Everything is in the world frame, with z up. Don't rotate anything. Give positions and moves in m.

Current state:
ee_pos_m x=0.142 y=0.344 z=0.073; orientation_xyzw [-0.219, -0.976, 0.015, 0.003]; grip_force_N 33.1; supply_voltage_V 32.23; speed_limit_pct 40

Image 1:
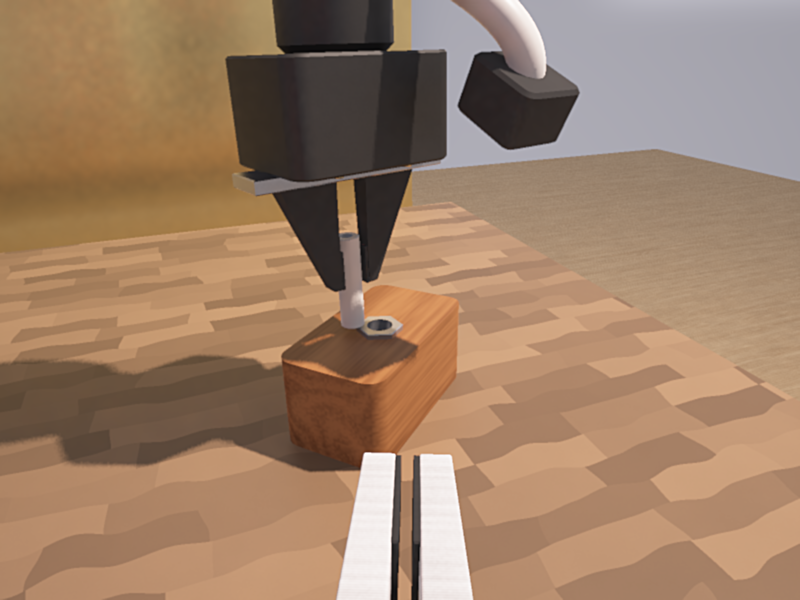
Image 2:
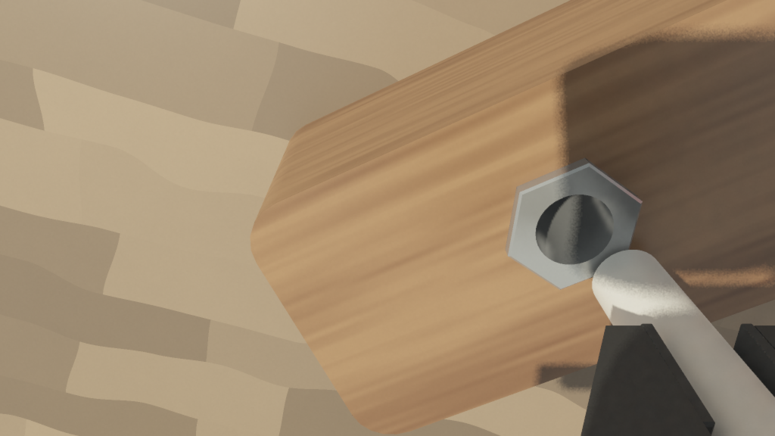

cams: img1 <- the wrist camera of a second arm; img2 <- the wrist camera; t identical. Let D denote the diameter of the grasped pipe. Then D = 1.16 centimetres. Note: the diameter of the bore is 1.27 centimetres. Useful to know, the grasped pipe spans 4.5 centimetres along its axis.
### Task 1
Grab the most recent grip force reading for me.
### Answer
33.1 N
